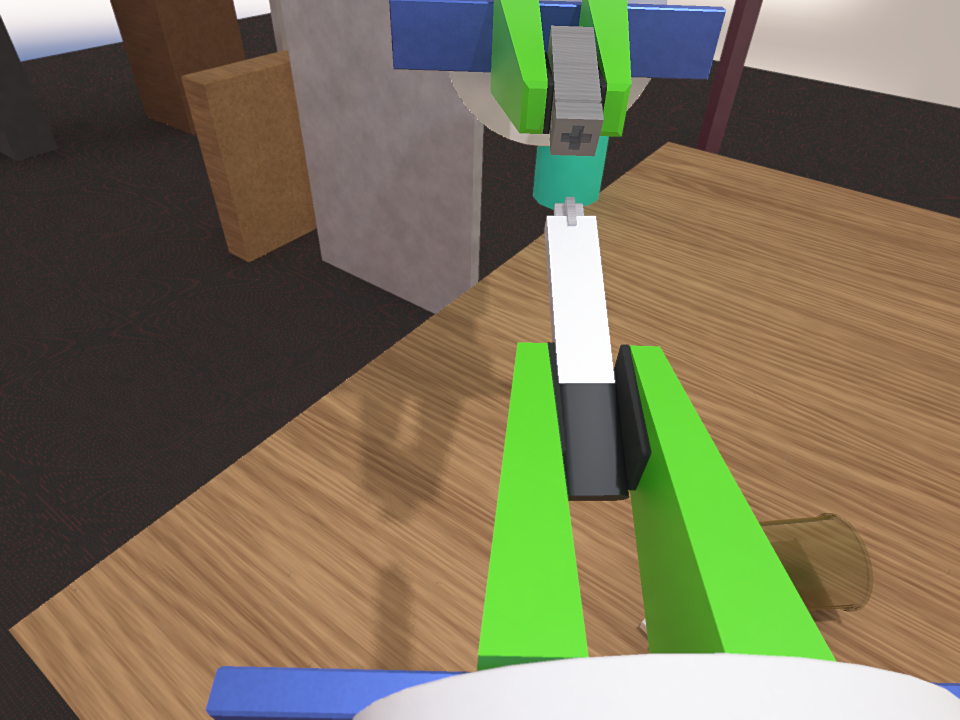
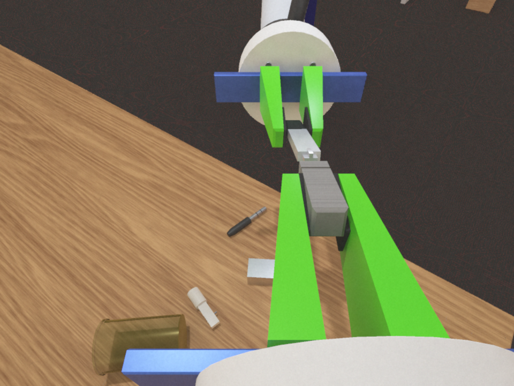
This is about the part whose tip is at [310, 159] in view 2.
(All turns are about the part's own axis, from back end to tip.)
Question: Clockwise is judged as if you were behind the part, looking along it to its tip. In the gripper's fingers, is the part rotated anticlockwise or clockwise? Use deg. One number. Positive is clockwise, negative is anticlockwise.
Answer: 0
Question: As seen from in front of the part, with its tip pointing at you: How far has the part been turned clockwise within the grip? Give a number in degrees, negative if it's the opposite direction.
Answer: 0
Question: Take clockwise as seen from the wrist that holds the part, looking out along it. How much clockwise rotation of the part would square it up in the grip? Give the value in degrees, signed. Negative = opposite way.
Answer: 0
